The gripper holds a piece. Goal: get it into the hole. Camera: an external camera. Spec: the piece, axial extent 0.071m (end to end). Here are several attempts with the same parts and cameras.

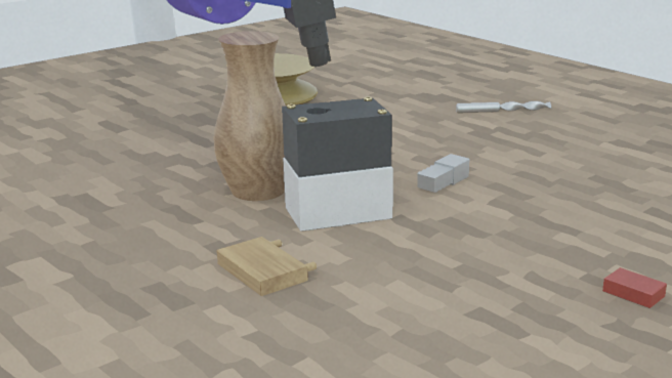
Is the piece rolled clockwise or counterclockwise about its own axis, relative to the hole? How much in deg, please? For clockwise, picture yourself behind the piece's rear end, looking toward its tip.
1° counterclockwise
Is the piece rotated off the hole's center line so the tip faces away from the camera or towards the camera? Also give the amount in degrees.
3° away
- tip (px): (319, 63)
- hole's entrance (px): (316, 110)
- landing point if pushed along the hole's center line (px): (320, 106)
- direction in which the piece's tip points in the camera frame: [0.13, 0.85, 0.51]

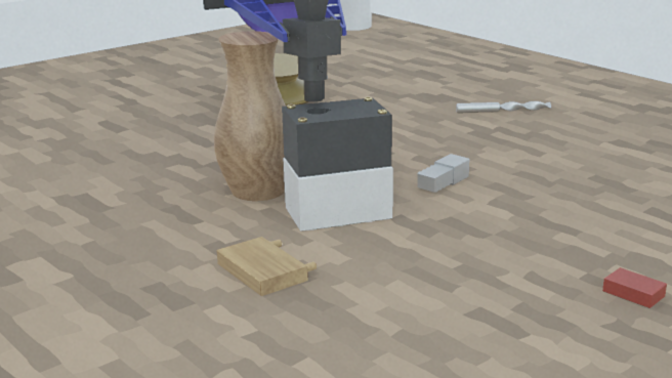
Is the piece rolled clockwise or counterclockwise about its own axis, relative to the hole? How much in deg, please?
21° counterclockwise
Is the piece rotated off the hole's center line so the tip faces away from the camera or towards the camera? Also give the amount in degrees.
6° towards
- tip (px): (313, 100)
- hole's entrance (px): (316, 110)
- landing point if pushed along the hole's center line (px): (313, 107)
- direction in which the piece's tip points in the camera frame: [-0.01, 0.94, 0.35]

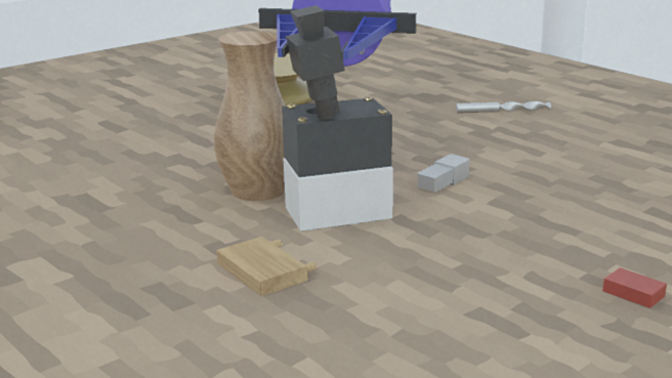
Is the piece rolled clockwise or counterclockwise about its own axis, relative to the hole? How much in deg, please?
0°
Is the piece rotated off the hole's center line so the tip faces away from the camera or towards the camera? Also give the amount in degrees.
2° away
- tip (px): (327, 116)
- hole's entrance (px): (316, 110)
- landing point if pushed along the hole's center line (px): (327, 120)
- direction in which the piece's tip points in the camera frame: [0.14, 0.86, 0.49]

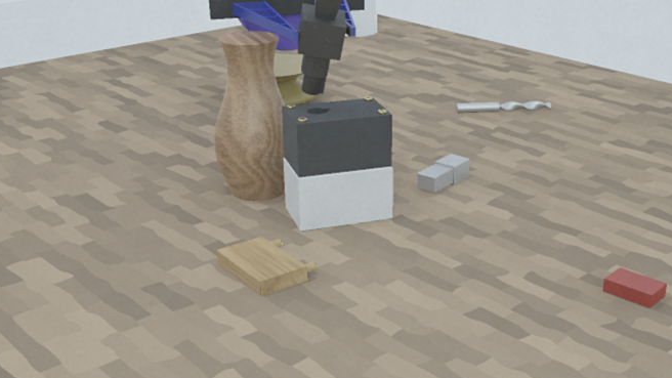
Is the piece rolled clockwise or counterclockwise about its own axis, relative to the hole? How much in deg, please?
13° clockwise
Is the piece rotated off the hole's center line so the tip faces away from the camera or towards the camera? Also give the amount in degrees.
10° away
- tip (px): (310, 90)
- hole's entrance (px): (316, 110)
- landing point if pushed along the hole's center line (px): (311, 111)
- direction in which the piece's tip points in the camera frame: [-0.22, 0.79, 0.57]

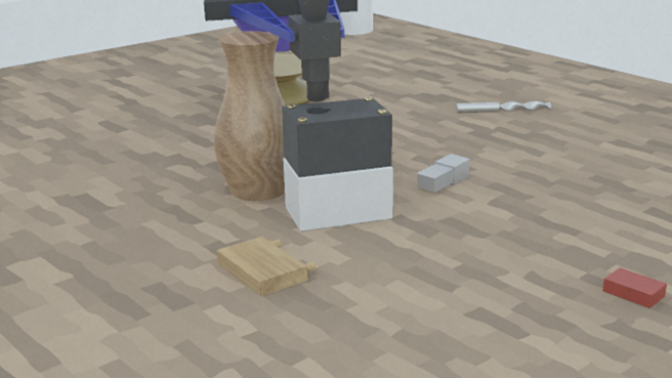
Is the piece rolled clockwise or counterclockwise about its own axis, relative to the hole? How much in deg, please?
0°
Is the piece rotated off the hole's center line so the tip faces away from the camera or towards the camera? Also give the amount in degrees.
0°
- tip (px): (316, 99)
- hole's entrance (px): (316, 110)
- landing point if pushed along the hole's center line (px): (316, 110)
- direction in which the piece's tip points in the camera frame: [-0.01, 0.89, 0.45]

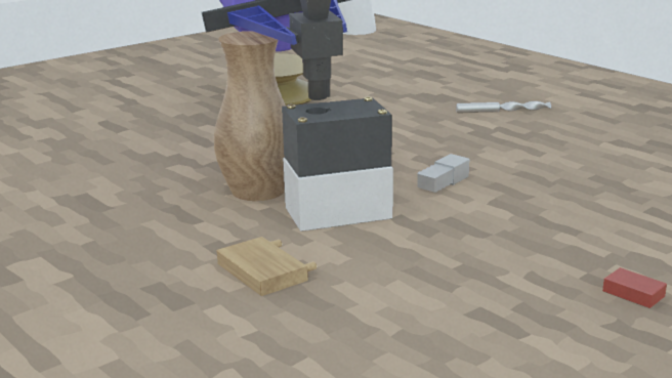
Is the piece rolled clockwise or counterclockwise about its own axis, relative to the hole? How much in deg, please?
2° counterclockwise
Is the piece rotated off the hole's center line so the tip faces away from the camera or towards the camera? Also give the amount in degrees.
2° away
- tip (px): (317, 97)
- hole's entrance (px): (316, 110)
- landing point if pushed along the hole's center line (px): (318, 111)
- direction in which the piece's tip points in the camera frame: [-0.02, 0.88, 0.47]

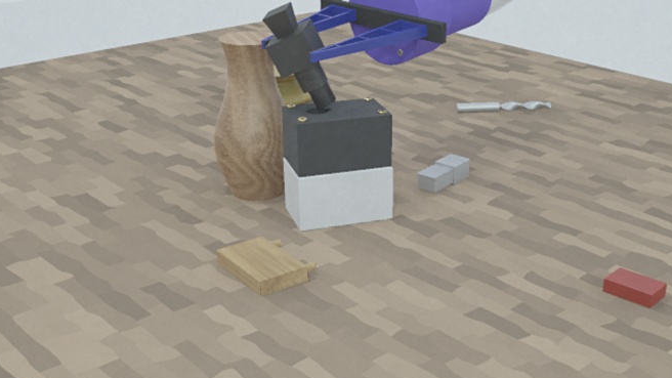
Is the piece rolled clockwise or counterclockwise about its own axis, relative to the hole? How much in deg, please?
27° clockwise
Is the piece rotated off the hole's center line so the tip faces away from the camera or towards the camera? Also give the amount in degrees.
0°
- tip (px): (325, 104)
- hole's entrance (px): (316, 110)
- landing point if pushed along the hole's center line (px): (325, 110)
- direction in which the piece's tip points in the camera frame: [0.41, 0.80, 0.44]

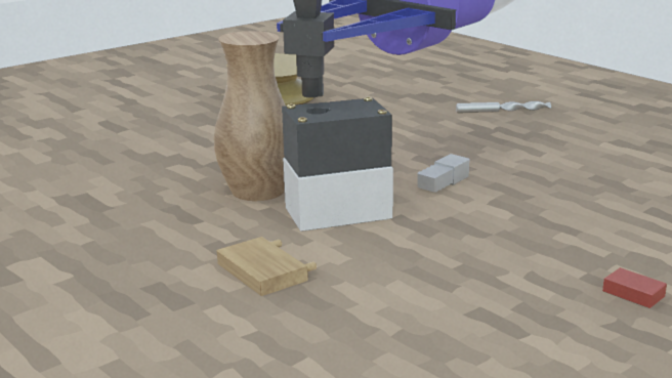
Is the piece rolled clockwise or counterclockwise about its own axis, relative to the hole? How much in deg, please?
30° clockwise
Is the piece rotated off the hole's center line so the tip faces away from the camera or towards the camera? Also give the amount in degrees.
0°
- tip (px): (311, 95)
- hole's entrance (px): (316, 110)
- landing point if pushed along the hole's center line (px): (311, 104)
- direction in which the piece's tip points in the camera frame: [-0.01, 0.89, 0.45]
